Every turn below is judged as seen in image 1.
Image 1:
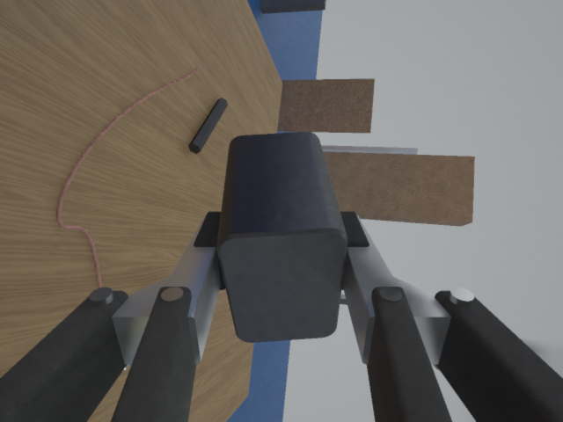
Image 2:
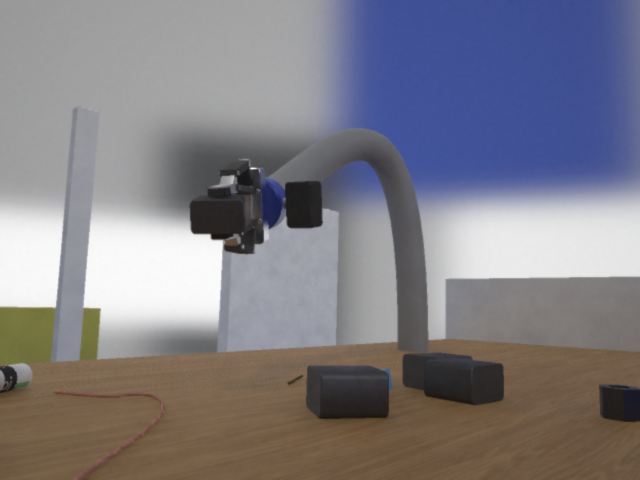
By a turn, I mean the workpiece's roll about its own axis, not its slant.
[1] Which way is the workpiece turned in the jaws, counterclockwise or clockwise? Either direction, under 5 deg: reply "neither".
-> neither
